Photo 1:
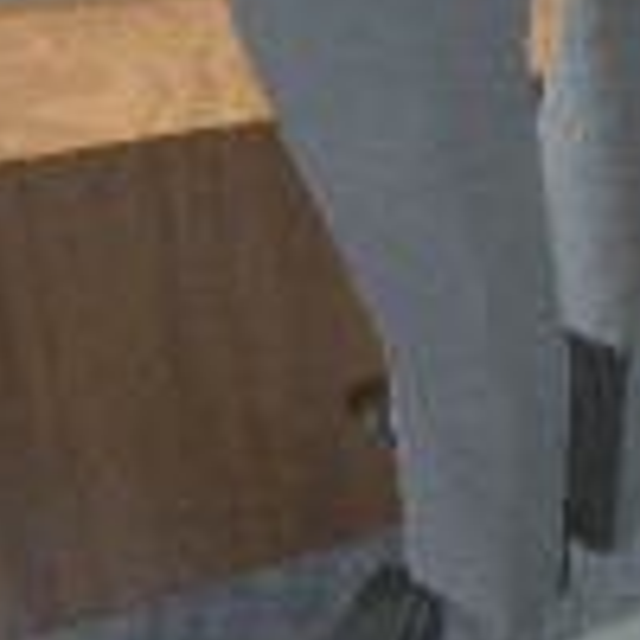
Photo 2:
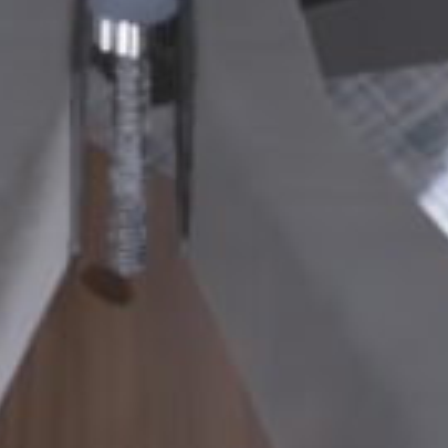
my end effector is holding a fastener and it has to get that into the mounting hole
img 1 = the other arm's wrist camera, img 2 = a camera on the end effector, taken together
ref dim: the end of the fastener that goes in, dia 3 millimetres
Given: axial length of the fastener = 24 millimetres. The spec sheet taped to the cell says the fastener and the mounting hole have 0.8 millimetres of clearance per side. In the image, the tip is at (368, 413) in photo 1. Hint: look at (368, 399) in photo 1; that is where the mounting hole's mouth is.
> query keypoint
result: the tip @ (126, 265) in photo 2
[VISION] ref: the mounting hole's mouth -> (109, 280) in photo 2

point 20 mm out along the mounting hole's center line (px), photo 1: (446, 514)
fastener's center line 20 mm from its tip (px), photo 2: (131, 44)
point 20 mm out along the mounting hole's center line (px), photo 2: (224, 86)
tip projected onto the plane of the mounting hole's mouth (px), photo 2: (117, 281)
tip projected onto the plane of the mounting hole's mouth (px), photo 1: (361, 404)
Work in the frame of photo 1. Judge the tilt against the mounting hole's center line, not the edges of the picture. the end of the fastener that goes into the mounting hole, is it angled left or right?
left
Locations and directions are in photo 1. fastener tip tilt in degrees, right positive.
-23
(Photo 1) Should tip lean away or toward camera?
away
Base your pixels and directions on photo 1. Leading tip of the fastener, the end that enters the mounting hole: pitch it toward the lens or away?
Away
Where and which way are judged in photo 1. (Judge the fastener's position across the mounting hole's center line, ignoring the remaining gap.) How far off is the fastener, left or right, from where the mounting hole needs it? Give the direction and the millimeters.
0.8 mm left
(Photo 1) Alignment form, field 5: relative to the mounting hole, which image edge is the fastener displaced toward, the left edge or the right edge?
Left edge
